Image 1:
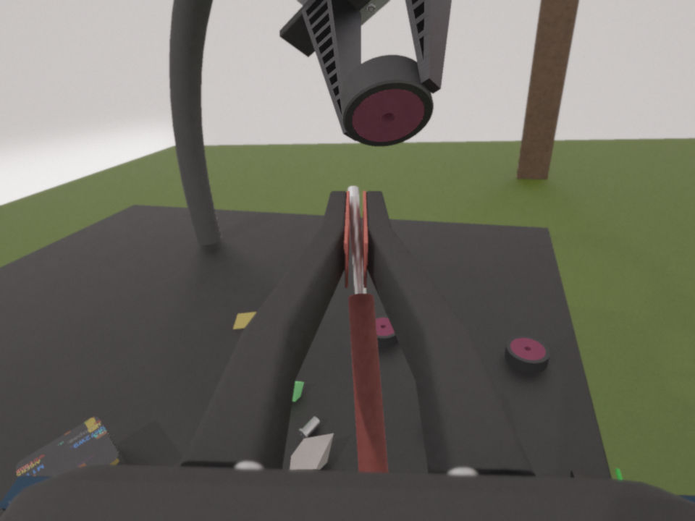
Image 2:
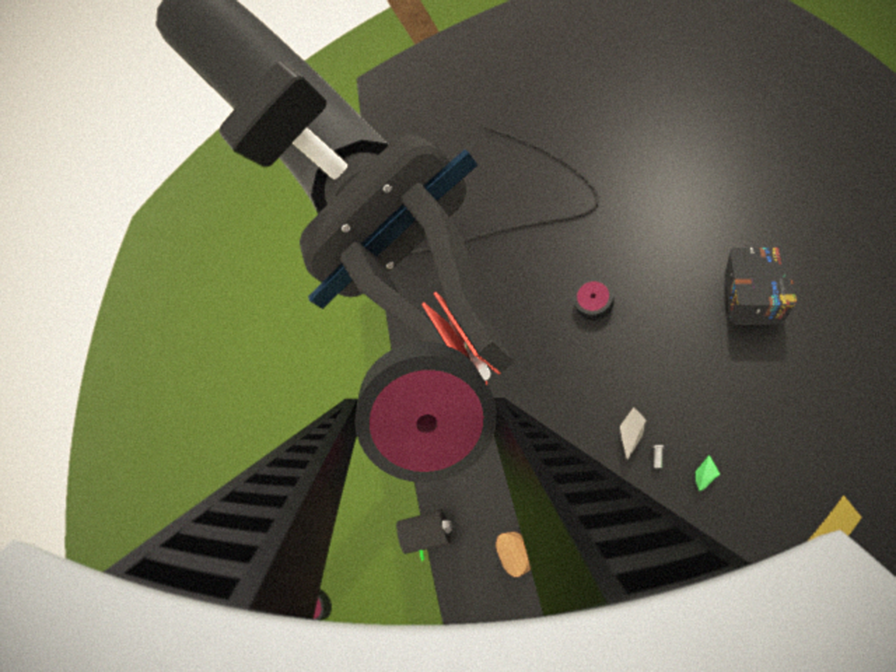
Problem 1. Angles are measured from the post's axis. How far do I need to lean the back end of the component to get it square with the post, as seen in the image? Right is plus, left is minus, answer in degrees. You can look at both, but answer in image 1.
2°
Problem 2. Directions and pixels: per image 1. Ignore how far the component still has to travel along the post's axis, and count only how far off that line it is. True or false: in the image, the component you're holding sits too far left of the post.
False
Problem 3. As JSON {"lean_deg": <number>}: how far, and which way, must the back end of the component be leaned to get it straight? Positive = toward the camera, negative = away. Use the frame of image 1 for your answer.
{"lean_deg": 4}
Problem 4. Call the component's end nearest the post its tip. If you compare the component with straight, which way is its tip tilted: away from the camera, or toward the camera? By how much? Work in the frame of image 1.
Toward the camera, 4 degrees
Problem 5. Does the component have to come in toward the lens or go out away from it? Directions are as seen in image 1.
out
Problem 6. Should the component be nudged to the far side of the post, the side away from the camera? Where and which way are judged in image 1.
Yes
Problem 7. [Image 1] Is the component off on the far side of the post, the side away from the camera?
No
